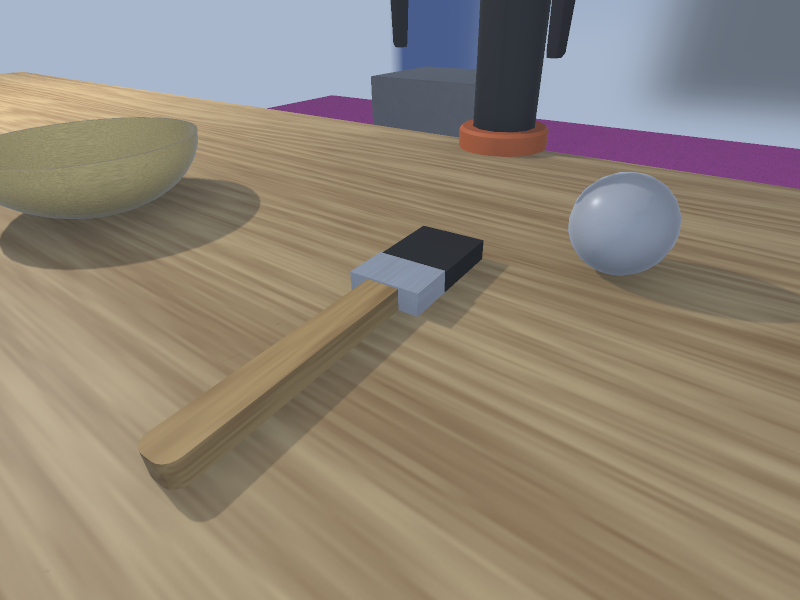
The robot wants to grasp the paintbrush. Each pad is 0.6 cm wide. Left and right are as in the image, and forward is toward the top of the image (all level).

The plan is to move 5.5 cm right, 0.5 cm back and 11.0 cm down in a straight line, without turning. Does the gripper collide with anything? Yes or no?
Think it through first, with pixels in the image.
Path of the gripper's tip: (466, 51) to (550, 260)
Height above the table: 10.7 cm to -0.3 cm
After 7.9 cm, a finger hits the ball at (606, 219).
Answer: Yes
